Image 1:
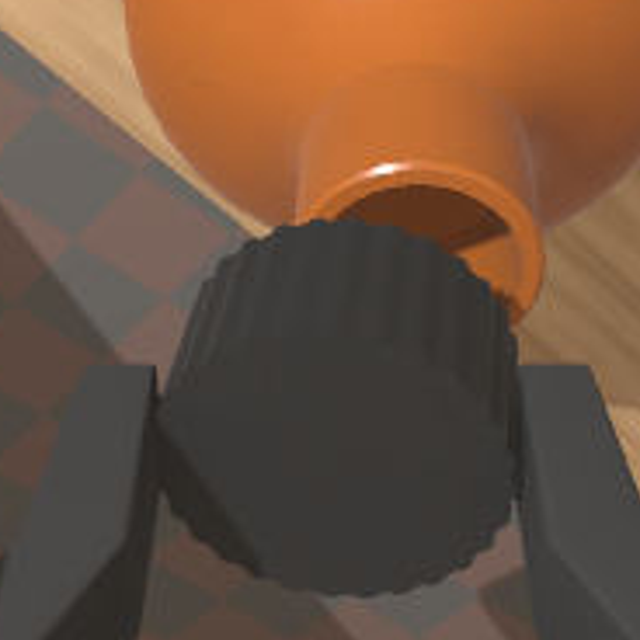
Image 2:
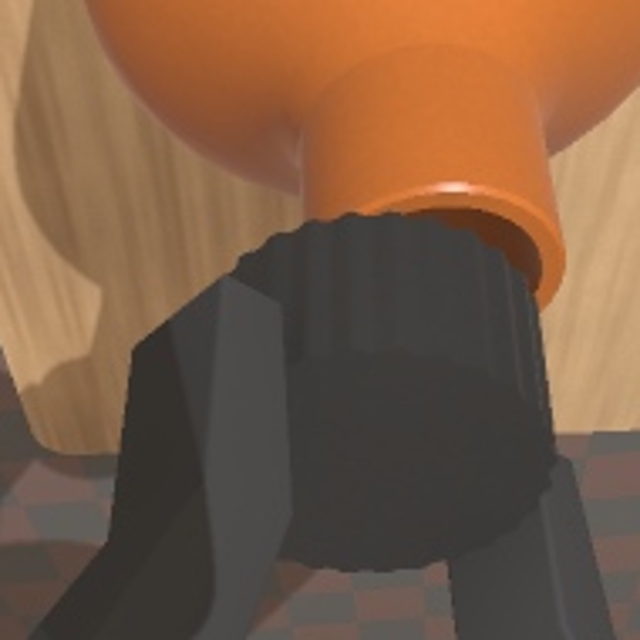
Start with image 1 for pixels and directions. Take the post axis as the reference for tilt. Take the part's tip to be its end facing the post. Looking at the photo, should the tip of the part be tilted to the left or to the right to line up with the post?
To the left.
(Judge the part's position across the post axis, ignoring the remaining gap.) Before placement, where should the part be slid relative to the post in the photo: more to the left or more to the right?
It should be slid more to the right.
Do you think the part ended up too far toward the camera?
No
